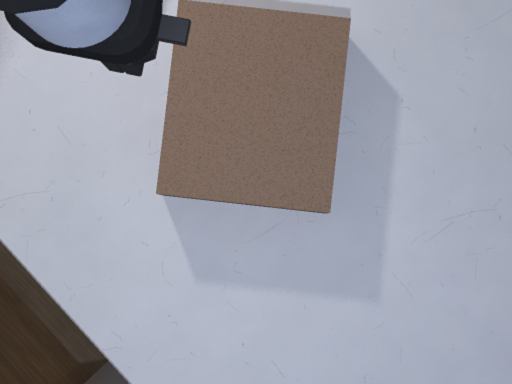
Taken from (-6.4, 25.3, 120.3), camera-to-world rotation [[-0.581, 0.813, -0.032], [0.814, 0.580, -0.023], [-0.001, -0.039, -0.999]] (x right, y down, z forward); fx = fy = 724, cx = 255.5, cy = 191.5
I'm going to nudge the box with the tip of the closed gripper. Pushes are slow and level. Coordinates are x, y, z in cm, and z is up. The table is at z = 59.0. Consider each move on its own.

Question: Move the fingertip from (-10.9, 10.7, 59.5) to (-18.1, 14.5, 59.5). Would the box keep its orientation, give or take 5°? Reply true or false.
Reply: false

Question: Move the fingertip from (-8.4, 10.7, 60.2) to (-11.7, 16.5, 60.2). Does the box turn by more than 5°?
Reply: No

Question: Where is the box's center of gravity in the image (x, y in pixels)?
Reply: (254, 109)

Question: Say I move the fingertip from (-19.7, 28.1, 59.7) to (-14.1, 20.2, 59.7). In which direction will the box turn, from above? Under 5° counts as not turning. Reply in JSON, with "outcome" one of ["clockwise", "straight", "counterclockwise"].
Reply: {"outcome": "straight"}

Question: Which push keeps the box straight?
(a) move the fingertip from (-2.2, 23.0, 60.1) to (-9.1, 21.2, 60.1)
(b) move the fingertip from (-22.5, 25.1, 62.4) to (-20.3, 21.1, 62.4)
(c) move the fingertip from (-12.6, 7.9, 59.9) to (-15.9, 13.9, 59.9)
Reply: (a)

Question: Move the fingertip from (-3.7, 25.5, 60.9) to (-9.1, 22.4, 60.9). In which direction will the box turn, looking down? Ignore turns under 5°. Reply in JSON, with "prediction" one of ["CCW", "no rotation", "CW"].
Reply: {"prediction": "no rotation"}

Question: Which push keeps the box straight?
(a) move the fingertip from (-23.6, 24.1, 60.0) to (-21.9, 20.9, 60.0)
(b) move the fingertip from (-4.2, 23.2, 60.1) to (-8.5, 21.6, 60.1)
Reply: (b)

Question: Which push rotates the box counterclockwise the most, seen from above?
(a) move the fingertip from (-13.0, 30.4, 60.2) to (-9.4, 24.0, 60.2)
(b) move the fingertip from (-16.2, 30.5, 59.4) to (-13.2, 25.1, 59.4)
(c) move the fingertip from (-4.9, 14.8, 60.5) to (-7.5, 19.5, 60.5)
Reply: (c)
